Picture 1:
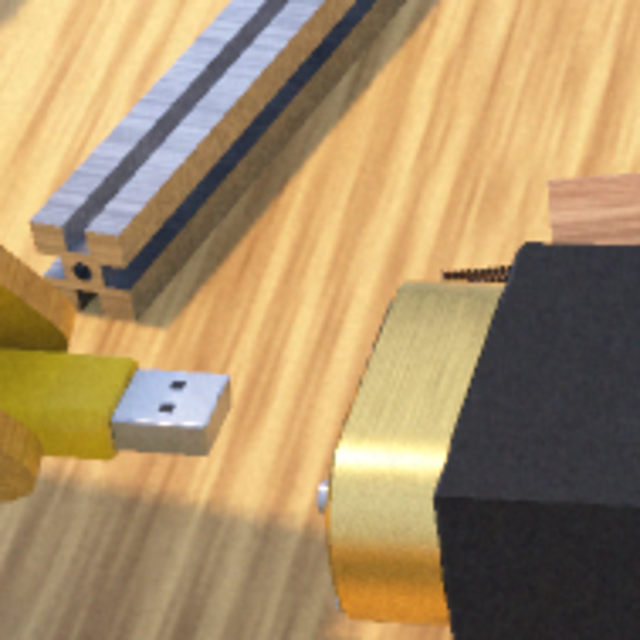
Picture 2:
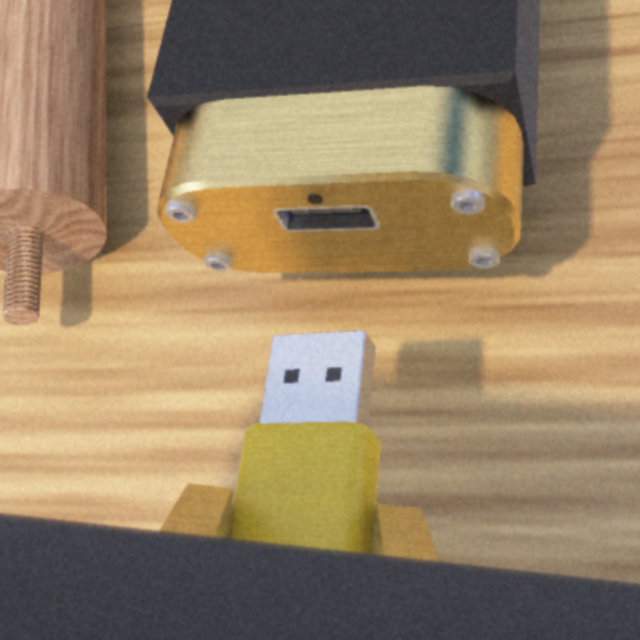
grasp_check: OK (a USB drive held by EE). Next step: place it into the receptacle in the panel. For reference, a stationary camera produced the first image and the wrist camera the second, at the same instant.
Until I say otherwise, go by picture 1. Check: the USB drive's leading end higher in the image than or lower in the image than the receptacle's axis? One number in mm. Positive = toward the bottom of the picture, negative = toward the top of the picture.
0

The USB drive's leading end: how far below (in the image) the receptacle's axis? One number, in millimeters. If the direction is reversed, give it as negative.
0

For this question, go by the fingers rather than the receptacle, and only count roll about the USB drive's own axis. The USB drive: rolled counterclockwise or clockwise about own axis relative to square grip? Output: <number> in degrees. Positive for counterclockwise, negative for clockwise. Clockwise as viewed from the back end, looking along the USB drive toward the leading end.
22

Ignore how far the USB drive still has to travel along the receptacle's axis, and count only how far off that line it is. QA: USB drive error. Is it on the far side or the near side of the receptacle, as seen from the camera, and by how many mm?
Near side, 4 mm

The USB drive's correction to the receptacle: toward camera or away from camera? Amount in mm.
Away from camera, 4 mm.

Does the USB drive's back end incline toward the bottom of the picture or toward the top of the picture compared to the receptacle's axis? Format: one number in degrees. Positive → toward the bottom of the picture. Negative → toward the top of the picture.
-1

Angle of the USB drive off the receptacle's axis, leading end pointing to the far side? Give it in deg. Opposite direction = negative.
3

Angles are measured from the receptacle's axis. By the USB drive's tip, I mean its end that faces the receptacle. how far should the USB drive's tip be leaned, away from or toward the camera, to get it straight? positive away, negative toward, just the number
-3°

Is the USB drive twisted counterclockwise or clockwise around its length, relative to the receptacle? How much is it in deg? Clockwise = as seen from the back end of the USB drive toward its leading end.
Counterclockwise, 5°

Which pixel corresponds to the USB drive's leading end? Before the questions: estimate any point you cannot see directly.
[219, 415]

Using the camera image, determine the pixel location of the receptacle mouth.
[374, 424]

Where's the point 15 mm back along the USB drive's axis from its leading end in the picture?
[101, 407]

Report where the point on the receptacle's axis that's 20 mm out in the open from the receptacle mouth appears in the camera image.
[217, 417]

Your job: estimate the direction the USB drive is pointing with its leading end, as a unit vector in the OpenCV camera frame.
[0.98, 0.09, -0.15]

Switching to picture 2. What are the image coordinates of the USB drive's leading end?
[324, 340]

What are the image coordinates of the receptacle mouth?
[326, 218]

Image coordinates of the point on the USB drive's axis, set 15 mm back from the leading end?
[309, 458]

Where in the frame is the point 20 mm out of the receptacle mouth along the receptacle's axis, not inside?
[306, 358]

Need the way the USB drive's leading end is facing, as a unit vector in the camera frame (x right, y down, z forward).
[0.12, -0.84, 0.54]

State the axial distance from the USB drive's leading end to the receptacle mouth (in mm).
19 mm

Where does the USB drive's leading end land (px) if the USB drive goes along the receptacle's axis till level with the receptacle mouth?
[341, 209]

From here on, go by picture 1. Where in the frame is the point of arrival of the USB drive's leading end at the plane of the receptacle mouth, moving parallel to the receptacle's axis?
[366, 422]

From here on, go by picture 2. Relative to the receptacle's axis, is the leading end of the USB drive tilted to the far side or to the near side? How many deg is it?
Far side, 3°

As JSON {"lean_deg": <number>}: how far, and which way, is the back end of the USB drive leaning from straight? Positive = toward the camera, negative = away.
{"lean_deg": 3}
